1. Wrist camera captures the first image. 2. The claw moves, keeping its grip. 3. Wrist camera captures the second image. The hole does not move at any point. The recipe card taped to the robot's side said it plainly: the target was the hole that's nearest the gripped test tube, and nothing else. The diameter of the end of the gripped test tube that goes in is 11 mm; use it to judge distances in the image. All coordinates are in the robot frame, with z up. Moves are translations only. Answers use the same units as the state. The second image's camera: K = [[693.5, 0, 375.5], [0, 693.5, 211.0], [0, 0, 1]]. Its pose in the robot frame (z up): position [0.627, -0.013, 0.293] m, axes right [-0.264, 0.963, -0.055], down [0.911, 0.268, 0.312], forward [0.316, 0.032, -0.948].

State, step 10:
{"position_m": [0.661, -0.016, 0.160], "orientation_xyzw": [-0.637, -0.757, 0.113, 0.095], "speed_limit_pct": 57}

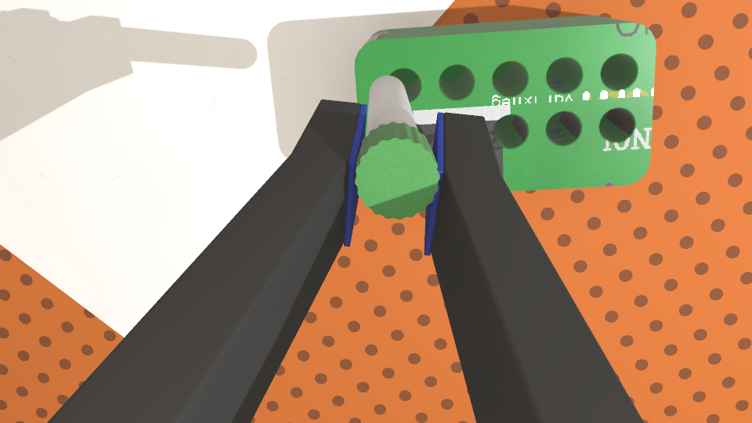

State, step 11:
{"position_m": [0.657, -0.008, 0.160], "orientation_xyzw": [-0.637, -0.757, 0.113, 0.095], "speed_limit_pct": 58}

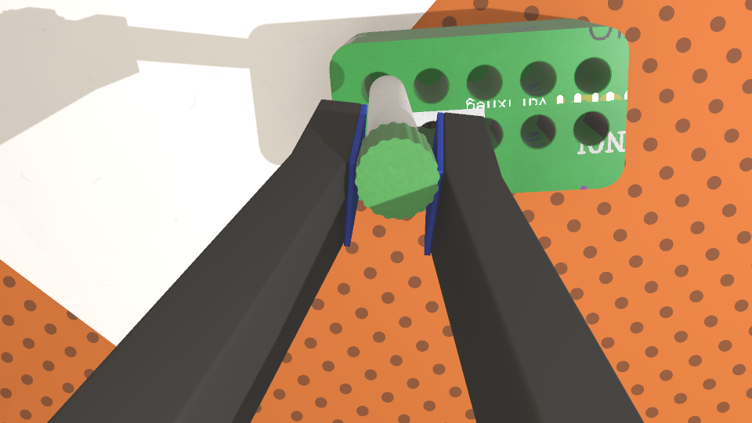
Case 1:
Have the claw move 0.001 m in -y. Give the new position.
[0.657, -0.009, 0.160]
